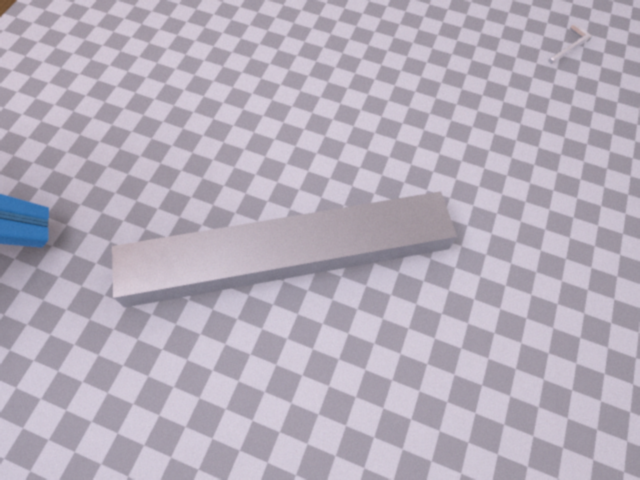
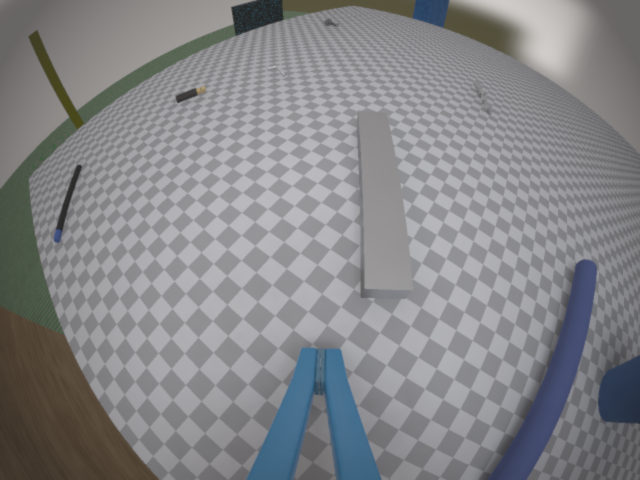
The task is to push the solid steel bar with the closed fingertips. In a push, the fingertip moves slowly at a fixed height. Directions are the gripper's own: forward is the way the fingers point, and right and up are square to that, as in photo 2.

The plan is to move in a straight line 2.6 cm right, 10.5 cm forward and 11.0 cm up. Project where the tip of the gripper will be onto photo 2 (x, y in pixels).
[361, 152]

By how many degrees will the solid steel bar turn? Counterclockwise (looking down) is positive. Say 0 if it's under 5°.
0
